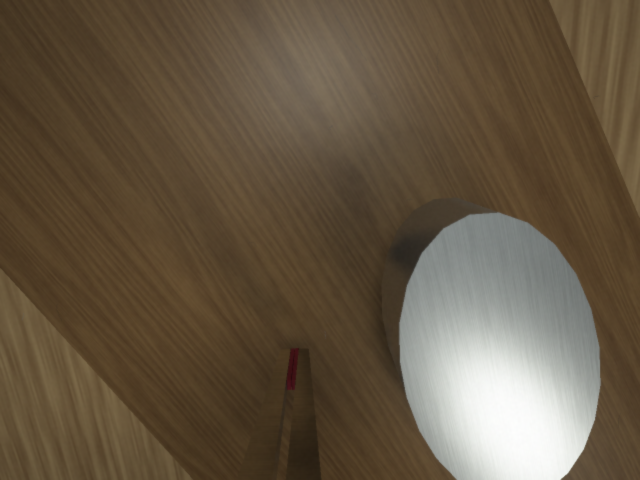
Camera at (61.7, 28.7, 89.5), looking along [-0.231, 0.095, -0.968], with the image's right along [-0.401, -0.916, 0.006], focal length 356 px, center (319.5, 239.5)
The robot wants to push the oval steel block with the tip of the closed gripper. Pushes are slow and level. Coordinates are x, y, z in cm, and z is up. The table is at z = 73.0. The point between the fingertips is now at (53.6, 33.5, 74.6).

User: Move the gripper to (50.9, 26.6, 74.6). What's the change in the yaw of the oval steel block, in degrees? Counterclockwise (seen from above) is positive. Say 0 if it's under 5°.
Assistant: 0

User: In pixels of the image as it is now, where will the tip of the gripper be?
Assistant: (451, 346)
